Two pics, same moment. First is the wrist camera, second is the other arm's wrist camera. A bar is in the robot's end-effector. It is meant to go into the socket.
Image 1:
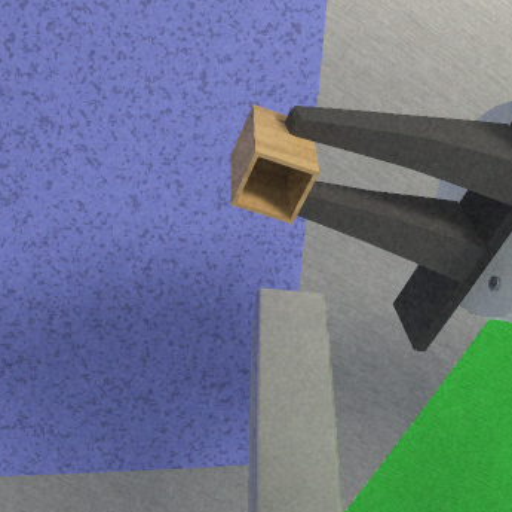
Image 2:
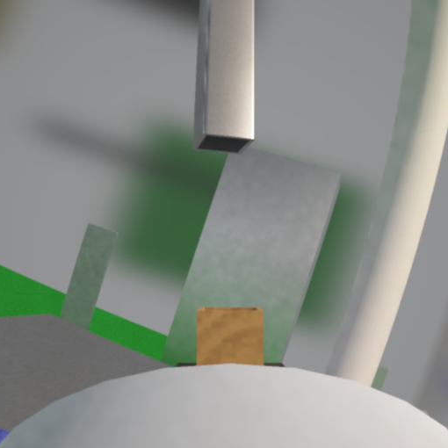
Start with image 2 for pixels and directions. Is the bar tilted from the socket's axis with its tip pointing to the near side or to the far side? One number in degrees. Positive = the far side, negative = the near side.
-3

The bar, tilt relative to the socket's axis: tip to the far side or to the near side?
near side

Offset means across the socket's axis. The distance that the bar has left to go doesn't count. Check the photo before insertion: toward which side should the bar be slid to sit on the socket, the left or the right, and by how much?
The right, 2.1 mm

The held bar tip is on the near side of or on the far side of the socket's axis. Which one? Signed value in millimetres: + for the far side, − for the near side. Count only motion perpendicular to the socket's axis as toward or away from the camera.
-1.8

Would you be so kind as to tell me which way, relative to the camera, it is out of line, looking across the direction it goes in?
Toward the camera

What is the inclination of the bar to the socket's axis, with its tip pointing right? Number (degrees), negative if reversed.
-1

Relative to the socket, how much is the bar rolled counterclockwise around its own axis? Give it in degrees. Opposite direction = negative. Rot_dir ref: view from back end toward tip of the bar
16
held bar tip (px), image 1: (287, 317)
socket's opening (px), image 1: (274, 188)
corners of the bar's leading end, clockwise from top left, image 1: (257, 287), (326, 293), (316, 345), (250, 339)
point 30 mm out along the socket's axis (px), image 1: (280, 259)
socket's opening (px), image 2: (230, 309)
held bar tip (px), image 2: (222, 144)
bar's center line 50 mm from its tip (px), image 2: (226, 3)
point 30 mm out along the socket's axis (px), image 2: (230, 203)
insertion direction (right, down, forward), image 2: [0.00, 1.00, -0.06]
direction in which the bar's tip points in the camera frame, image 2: [-0.02, 0.99, -0.10]
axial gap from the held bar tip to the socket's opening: 47.2 mm
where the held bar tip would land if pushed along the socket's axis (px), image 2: (222, 309)
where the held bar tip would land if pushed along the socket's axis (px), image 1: (277, 197)

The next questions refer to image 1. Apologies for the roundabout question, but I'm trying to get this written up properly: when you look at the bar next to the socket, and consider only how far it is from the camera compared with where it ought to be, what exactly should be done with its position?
Move it closer to the camera

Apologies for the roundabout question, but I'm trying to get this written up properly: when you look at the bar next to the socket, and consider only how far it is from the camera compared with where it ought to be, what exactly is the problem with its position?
It's too far from the camera

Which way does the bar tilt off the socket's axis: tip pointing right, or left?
right

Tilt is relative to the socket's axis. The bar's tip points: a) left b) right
b
